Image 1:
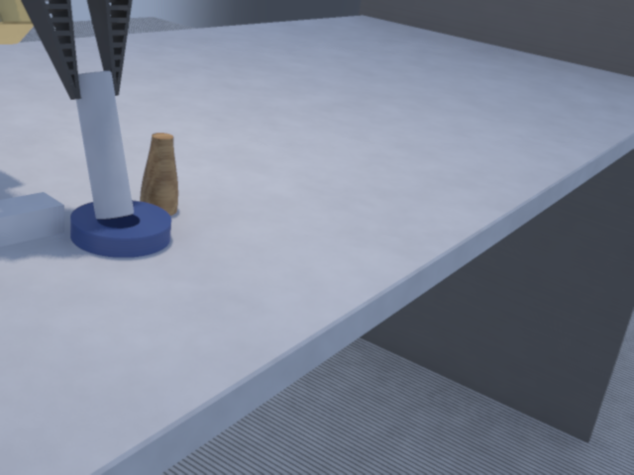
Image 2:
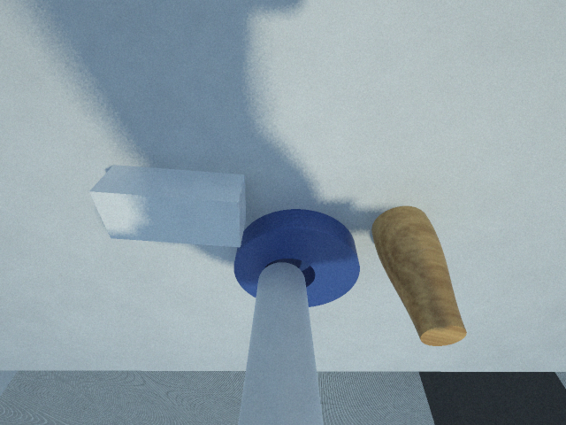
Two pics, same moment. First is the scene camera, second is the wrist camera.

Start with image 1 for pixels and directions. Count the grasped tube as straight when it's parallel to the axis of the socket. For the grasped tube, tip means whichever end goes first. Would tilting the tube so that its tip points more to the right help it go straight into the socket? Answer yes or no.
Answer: no
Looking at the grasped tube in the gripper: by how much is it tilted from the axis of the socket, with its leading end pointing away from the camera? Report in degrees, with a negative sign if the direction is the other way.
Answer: -16.9
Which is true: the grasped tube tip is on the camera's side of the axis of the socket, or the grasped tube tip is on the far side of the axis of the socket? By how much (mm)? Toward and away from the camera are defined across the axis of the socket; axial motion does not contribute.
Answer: Camera's side, 3 mm
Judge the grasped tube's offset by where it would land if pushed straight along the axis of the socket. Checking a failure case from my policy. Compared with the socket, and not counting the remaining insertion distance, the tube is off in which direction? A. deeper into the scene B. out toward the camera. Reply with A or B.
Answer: B
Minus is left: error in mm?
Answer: -3 mm
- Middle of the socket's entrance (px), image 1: (118, 219)
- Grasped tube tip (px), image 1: (115, 215)
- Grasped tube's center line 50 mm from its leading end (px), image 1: (104, 149)
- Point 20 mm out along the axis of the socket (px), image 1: (119, 195)
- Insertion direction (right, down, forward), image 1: [-0.13, 0.91, 0.40]
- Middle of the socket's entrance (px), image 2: (288, 275)
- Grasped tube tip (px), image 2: (281, 282)
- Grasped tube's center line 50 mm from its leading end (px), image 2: (281, 349)
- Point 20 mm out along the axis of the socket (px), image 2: (288, 304)
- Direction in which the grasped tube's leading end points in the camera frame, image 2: [0.00, -0.35, 0.94]
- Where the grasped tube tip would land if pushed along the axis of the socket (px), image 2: (282, 276)
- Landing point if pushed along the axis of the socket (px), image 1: (114, 221)
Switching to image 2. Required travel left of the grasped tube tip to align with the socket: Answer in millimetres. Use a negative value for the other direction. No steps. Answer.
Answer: -4
